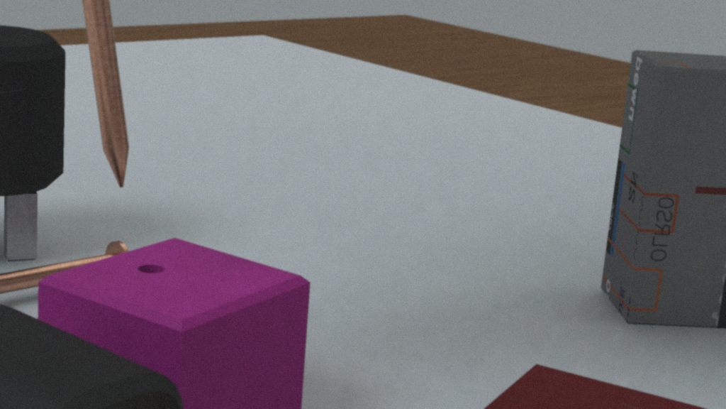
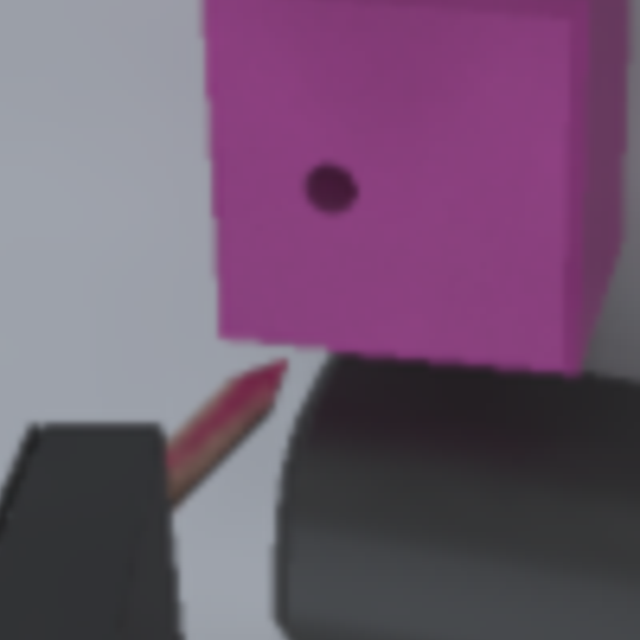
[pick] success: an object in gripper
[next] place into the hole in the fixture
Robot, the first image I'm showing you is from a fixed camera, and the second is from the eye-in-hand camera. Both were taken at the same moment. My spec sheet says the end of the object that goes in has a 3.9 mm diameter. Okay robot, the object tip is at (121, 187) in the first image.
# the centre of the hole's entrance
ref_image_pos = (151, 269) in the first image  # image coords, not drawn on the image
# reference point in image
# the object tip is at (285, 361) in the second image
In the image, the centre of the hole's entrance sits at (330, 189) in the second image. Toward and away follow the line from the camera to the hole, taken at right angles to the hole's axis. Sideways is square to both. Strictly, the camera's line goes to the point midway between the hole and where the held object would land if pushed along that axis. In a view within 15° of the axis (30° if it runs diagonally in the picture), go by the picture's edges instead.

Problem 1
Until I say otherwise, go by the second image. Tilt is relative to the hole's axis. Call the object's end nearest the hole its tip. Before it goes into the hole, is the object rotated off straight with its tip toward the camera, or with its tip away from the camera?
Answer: It's rotated with its tip toward the camera.

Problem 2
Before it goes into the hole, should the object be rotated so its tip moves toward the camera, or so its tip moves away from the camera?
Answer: It should be rotated so its tip moves away from the camera.

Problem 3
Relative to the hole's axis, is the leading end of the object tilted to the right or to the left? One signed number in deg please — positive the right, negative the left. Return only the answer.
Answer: 9.7

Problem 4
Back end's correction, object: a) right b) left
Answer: a

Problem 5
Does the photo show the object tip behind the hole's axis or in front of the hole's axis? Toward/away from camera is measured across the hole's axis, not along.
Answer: Behind

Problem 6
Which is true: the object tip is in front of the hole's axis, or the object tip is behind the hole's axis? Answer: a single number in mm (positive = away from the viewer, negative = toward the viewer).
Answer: 6.3
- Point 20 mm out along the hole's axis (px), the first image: (155, 144)
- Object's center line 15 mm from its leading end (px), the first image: (107, 86)
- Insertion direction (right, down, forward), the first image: [-0.08, 0.96, 0.27]
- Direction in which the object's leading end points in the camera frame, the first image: [0.10, 0.98, 0.17]
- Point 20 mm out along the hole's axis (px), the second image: (260, 303)
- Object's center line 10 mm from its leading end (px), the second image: (220, 426)
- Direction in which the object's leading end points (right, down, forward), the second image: [0.33, -0.47, 0.82]
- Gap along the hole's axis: 14.6 mm
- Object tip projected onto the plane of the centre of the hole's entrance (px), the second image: (334, 276)
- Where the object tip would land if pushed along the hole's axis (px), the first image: (118, 279)
